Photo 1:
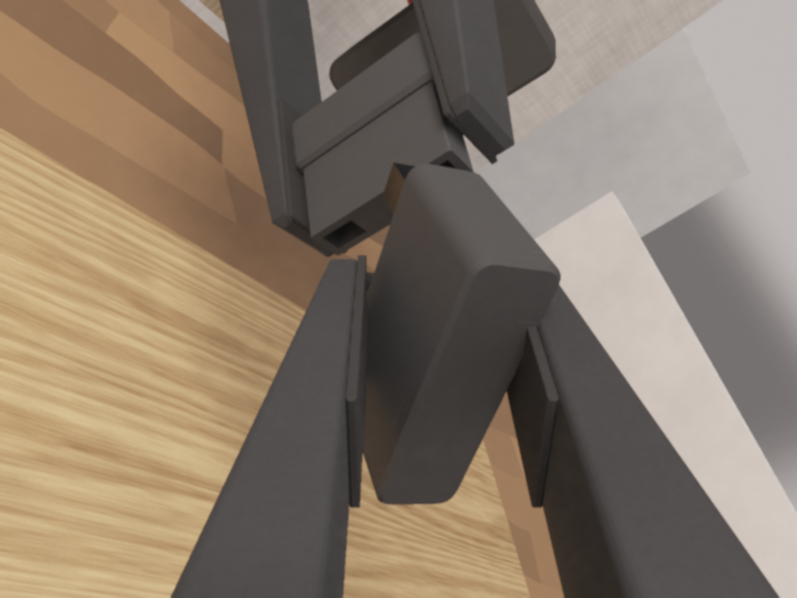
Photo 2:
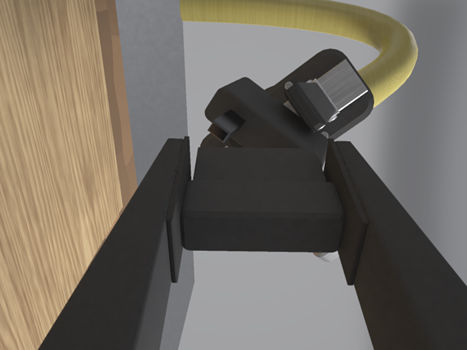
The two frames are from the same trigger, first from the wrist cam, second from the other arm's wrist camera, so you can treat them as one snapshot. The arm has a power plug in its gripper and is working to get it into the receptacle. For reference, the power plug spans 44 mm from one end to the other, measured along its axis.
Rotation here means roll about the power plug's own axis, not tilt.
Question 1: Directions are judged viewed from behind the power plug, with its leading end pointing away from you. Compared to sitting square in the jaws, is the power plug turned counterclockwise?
No
